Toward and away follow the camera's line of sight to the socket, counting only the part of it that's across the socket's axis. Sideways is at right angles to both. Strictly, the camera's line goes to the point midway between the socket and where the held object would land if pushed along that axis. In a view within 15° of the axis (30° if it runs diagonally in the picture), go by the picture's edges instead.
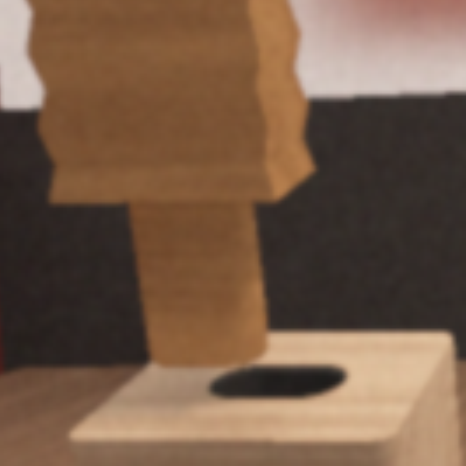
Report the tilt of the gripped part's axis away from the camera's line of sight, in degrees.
68°
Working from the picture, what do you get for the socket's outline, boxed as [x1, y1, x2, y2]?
[214, 366, 342, 396]
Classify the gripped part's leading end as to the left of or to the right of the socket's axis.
left
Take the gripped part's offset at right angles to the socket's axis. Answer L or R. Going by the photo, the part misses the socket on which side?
L
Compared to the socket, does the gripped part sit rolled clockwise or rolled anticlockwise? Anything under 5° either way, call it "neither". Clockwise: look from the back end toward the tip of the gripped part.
neither
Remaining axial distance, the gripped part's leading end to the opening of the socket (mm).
3.0 mm
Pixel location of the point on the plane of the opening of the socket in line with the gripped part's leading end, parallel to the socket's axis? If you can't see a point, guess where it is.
[215, 391]
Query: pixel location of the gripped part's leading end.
[211, 355]
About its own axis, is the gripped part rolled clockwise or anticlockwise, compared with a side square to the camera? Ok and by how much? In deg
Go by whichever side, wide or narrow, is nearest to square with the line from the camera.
clockwise, 24°
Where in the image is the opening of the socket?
[279, 381]
